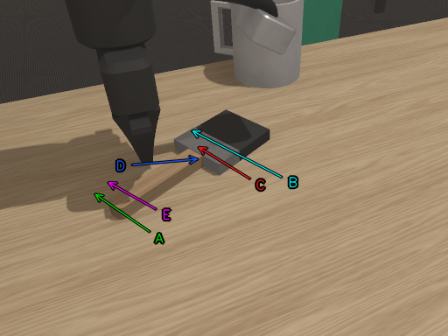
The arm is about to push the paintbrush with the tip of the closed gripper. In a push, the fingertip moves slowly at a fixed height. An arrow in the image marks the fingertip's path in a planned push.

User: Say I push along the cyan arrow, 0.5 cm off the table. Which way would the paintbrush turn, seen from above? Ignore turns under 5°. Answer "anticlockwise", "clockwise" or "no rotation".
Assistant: anticlockwise
